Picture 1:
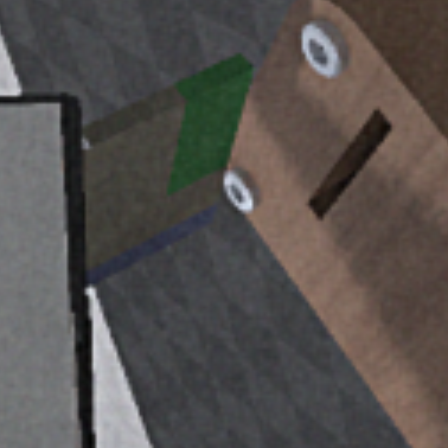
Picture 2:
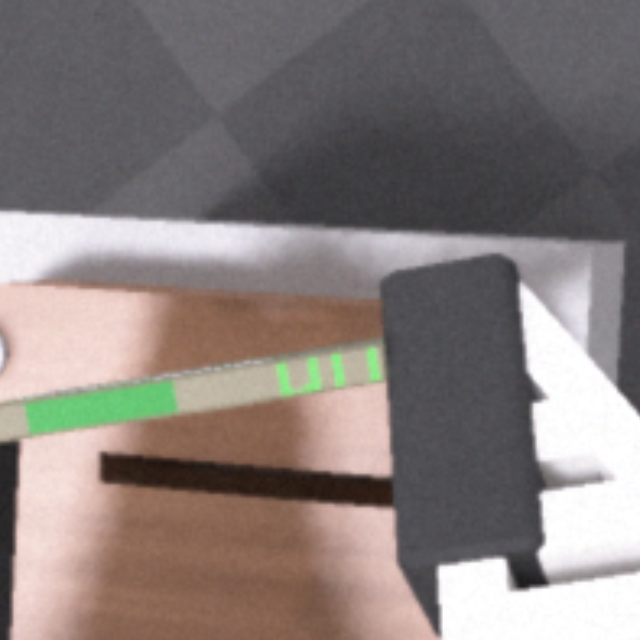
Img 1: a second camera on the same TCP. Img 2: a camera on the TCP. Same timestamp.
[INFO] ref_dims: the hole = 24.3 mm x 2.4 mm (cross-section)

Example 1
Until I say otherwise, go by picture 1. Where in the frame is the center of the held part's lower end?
(226, 143)
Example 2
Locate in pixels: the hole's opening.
(346, 169)
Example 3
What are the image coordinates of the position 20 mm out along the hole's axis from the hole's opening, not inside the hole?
(179, 277)
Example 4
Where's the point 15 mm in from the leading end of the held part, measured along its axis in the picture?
(96, 209)
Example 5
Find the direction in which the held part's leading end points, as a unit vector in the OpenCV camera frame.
[0.85, -0.38, 0.36]
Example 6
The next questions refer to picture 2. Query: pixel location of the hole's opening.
(254, 481)
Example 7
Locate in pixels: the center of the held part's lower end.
(233, 377)
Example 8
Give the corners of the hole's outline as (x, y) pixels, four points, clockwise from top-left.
(99, 451), (416, 478), (414, 510), (98, 482)
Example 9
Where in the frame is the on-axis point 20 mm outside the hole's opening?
(185, 519)
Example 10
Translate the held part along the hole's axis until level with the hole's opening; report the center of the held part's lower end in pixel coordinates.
(260, 369)
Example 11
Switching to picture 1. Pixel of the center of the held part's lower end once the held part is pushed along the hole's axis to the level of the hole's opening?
(294, 101)
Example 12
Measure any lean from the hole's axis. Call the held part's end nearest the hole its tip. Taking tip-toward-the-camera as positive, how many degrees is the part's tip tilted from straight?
-6 degrees
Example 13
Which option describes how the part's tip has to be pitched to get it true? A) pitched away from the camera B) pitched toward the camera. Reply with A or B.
B
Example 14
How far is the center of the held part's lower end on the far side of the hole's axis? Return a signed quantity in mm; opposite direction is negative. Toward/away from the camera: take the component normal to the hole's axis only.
+2
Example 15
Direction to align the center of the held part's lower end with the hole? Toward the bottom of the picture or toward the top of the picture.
down
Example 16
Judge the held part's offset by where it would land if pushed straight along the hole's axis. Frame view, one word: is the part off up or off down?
up
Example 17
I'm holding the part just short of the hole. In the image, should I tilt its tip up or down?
Up
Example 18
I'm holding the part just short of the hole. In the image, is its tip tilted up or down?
Down
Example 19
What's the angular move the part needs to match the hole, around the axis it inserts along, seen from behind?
13 degrees clockwise
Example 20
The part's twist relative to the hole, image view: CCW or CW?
CCW
